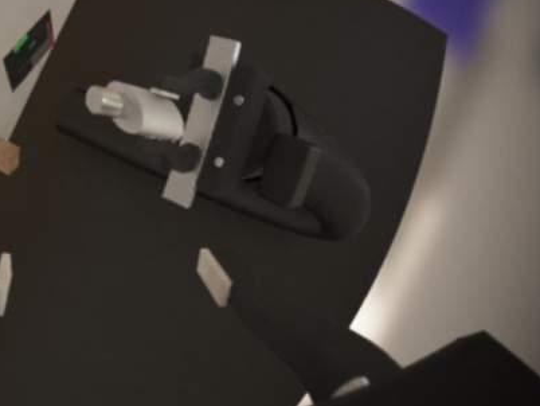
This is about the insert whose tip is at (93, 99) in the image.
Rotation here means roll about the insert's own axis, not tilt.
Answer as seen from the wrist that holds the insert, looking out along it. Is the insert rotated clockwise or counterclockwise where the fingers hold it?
Counterclockwise
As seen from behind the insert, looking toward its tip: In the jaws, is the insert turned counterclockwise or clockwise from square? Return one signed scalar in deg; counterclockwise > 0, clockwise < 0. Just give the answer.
20
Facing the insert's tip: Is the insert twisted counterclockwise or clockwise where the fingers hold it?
Clockwise
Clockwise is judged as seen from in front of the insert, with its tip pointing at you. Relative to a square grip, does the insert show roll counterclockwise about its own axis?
No
